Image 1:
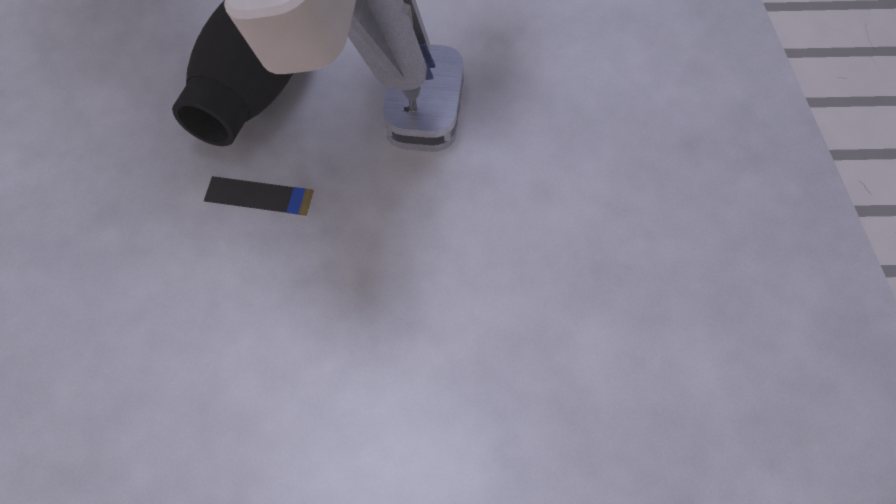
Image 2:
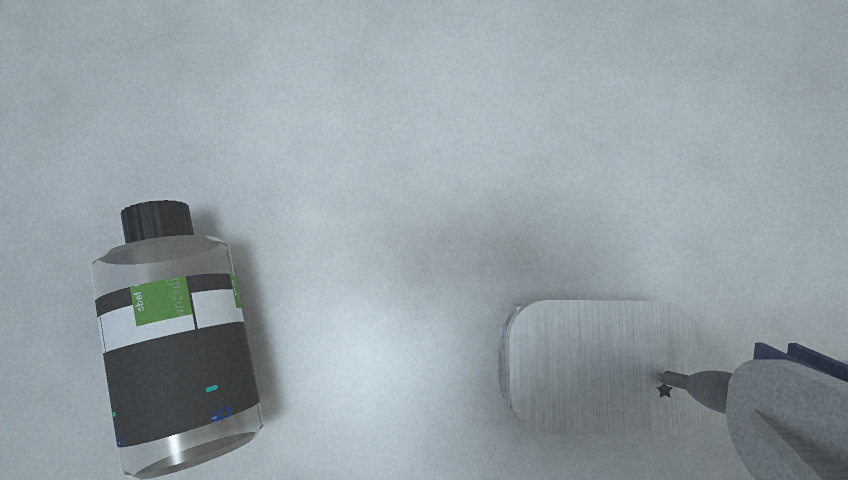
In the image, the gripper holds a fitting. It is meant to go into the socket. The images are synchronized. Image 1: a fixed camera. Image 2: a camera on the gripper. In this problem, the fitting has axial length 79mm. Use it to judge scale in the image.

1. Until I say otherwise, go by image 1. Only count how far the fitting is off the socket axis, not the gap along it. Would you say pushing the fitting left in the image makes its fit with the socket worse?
No
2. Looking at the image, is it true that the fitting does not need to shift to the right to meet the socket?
Yes
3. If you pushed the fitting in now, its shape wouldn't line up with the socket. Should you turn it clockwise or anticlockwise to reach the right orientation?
Turn it anticlockwise.
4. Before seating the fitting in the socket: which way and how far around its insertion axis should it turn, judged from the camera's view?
counterclockwise 19.6°
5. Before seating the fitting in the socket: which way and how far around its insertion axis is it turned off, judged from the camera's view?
clockwise 19.6°
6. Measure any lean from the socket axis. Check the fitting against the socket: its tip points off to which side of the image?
Right
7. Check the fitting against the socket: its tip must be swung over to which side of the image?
Left
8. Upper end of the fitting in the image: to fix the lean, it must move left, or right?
right
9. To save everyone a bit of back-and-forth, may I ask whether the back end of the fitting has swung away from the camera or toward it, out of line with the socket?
Toward
